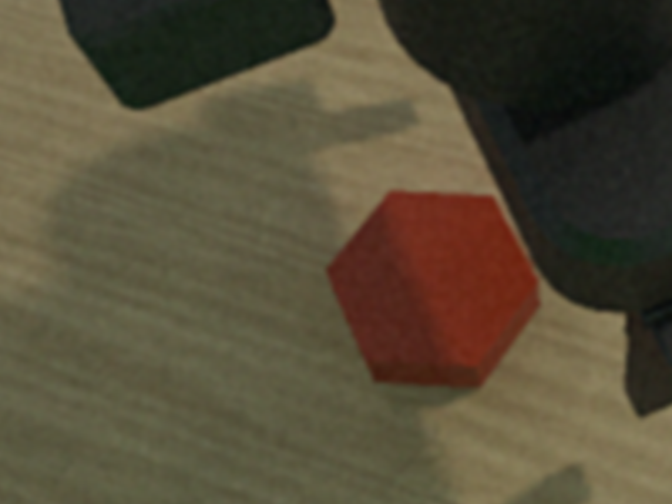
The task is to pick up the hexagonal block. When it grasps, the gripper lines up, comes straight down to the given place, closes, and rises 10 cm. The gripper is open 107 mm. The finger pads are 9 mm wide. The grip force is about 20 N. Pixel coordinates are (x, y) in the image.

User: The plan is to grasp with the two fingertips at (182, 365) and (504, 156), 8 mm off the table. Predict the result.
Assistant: It slips out as the fingers close.
